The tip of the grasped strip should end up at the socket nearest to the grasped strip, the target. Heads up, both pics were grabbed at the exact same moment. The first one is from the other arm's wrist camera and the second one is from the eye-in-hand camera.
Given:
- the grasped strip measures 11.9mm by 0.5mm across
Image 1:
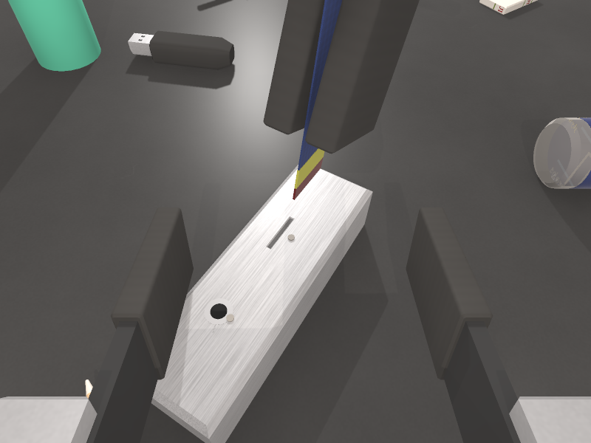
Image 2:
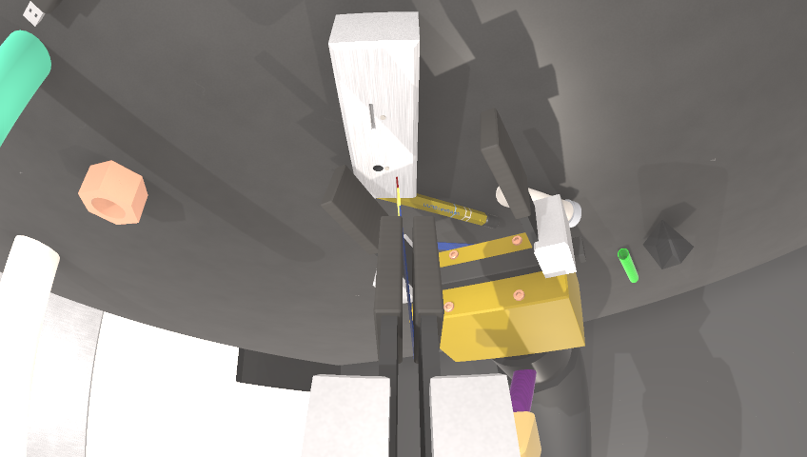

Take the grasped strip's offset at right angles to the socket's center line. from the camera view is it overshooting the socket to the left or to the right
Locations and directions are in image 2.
to the right

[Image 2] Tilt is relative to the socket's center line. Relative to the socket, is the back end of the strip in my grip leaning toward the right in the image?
Yes

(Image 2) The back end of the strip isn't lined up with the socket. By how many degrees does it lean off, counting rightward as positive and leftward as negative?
+5°

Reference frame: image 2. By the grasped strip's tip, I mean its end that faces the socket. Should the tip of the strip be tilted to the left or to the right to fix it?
The tip should be tilted to the right.

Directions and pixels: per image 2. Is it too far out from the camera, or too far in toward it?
Too far out from the camera, 1.5 mm.
